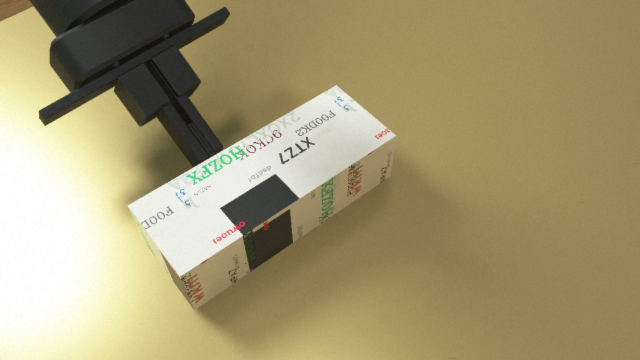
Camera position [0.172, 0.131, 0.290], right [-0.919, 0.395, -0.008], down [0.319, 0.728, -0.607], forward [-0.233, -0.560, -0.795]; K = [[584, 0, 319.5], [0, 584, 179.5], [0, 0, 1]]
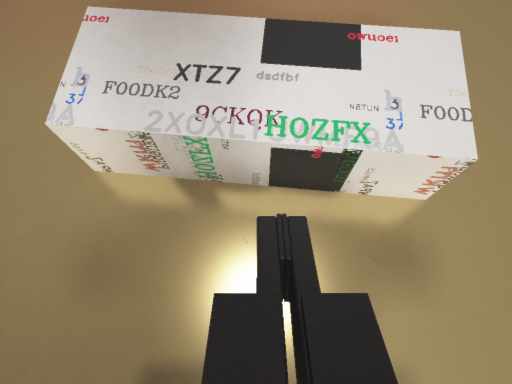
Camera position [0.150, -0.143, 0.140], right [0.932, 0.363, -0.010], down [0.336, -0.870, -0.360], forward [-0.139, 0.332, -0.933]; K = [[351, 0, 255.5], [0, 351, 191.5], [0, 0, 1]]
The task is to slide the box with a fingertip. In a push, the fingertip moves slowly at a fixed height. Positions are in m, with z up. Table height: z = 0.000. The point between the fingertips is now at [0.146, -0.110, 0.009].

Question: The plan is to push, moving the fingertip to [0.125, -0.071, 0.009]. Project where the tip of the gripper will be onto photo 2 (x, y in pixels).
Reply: [264, 135]

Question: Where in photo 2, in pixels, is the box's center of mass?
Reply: [262, 106]

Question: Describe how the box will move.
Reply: It slides along with almost no turn.
